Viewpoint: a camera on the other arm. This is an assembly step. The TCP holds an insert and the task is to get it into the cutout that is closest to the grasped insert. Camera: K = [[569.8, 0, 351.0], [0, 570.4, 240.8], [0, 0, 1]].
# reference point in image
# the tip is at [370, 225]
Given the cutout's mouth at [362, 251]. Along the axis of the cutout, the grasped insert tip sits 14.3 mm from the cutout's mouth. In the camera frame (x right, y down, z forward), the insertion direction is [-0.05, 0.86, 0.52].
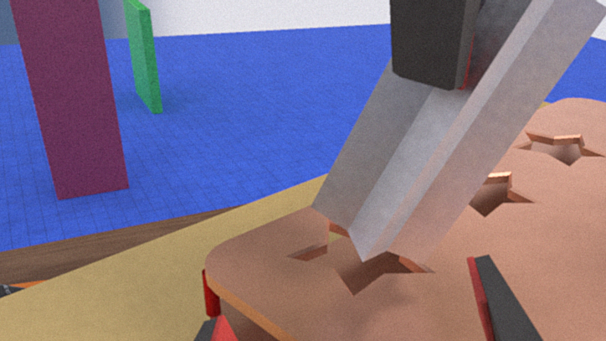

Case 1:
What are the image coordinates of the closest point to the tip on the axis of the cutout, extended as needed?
[364, 213]
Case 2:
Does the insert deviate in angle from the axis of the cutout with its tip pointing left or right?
Left
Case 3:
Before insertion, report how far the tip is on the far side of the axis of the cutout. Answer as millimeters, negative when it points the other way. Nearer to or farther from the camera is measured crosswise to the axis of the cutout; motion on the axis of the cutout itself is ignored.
-8
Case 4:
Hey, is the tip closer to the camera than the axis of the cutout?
Yes
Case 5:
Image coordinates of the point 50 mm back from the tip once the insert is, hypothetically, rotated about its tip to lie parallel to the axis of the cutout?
[383, 55]
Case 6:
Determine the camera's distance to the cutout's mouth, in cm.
18.6 cm
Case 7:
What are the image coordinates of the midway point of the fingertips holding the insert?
[475, 69]
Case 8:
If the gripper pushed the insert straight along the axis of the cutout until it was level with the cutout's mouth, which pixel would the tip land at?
[367, 264]
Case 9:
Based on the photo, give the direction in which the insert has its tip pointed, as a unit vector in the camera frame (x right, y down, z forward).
[-0.45, 0.72, 0.53]
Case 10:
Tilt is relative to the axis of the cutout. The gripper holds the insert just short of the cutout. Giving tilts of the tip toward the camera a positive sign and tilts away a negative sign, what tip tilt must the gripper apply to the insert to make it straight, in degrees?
+3.4°
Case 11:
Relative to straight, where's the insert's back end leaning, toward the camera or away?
It's leaning toward the camera.
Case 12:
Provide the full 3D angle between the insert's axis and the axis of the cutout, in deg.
24.2 deg
